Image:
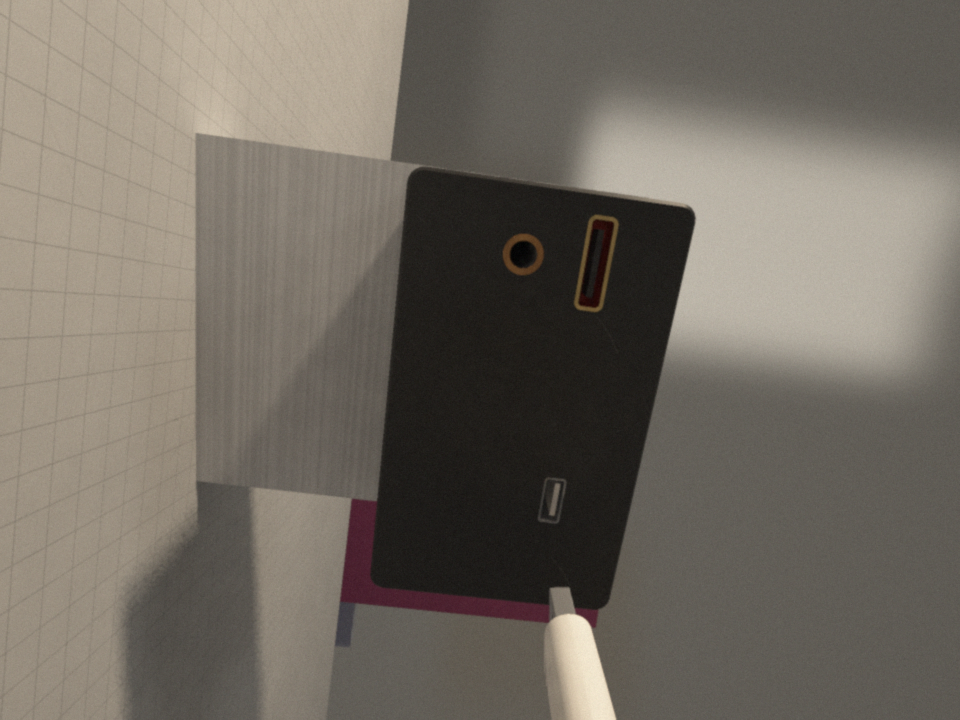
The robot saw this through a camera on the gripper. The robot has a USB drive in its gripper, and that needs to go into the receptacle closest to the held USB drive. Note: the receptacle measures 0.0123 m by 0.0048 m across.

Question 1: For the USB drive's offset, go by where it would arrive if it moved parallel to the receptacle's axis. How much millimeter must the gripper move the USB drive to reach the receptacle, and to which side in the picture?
4.3 mm to the right

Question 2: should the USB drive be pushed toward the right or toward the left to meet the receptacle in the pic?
toward the right

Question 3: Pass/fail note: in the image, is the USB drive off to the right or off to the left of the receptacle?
Off to the left

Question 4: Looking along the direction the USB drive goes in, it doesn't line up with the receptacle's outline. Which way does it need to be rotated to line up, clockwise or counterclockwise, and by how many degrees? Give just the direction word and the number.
clockwise 9

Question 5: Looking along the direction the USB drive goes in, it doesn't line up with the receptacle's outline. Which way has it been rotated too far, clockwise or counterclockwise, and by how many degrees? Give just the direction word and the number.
counterclockwise 9

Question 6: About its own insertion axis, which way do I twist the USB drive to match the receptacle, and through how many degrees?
Clockwise, through 9 degrees.

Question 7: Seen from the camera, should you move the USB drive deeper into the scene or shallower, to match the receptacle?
Shallower

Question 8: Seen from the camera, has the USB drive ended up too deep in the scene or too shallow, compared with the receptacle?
Too deep

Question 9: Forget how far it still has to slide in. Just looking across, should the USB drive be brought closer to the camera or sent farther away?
closer
